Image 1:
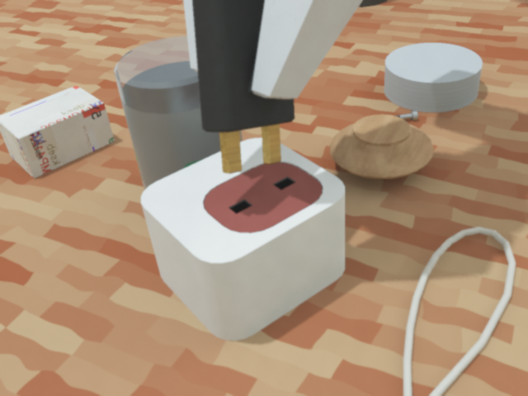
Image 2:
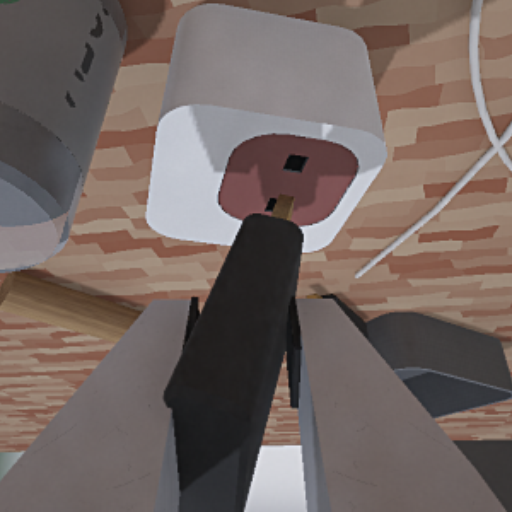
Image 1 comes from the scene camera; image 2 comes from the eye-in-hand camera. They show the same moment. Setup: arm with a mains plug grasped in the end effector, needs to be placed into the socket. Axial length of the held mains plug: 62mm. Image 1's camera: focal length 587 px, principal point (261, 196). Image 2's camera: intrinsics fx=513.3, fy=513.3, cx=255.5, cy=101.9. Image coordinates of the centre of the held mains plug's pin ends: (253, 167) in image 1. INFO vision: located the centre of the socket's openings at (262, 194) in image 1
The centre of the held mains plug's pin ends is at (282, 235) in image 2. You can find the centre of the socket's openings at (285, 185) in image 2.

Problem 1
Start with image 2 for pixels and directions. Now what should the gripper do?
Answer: Swing the mains plug's rear end 13° to the right and 21° away from the viewer, pivoting on its tip. Twist it 12° clockwise, as seen from its rear end. Move the mains plug 1.0 mm to the right and 2.8 mm toward the viewer. Then guide it straight in.
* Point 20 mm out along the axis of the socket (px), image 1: (258, 152)
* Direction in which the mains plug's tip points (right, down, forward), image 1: [0.06, 0.97, 0.22]
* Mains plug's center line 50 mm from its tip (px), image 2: (225, 403)
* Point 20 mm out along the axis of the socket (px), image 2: (286, 249)
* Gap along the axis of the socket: 14.3 mm
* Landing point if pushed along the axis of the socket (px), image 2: (281, 191)
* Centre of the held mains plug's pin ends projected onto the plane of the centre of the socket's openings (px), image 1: (256, 197)

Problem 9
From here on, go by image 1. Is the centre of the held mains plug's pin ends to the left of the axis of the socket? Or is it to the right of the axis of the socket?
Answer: Left

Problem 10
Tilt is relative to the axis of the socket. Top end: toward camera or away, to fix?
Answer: toward

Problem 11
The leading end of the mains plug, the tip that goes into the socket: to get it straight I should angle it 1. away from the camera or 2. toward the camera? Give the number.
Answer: 1
